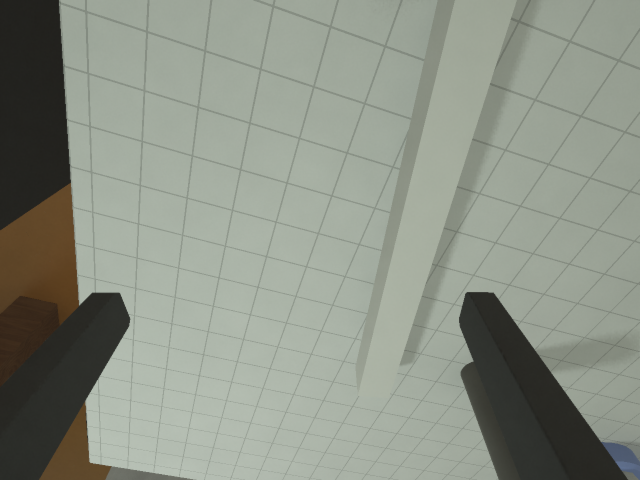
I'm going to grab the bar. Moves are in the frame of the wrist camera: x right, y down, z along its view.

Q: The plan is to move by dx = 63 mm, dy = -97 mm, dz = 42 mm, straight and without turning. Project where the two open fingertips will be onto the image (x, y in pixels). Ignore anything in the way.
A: (339, 43) and (580, 40)

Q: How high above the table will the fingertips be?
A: 26 mm

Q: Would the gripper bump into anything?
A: No

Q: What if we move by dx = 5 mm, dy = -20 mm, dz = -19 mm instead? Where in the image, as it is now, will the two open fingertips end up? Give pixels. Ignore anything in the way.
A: (100, 236) and (515, 234)

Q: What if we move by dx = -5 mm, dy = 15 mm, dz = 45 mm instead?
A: (172, 323) and (407, 323)
